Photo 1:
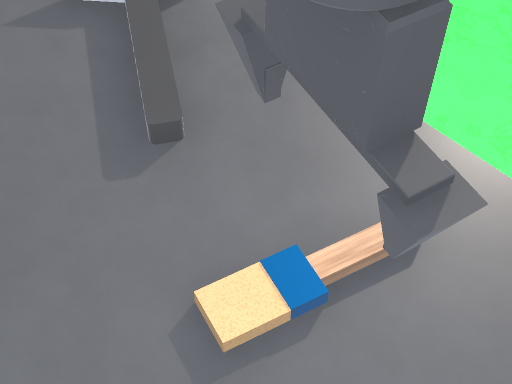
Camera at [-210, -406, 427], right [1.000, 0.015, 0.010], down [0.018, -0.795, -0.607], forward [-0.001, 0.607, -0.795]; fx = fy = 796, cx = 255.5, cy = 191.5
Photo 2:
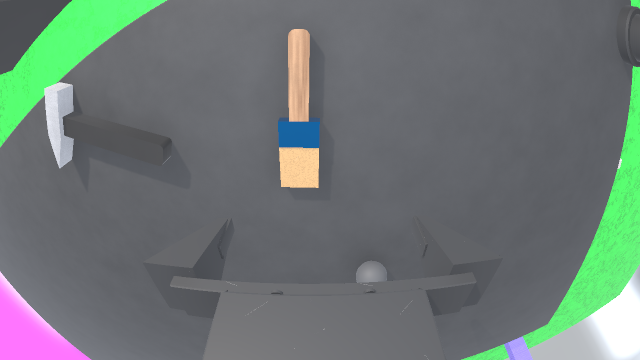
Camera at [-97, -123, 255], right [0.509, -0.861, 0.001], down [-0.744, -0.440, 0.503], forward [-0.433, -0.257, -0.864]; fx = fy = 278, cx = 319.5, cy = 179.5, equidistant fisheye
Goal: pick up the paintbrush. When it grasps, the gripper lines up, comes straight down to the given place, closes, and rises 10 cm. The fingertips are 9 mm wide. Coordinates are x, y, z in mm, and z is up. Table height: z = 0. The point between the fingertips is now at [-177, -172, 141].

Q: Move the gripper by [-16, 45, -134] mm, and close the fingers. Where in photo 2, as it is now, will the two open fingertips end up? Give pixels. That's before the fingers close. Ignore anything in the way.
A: [222, 128] and [323, 124]

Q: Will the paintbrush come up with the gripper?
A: Yes.

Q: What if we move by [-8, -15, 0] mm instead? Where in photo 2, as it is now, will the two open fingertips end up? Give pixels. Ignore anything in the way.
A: [252, 243] and [420, 239]

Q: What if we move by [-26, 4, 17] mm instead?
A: [205, 269] and [382, 271]
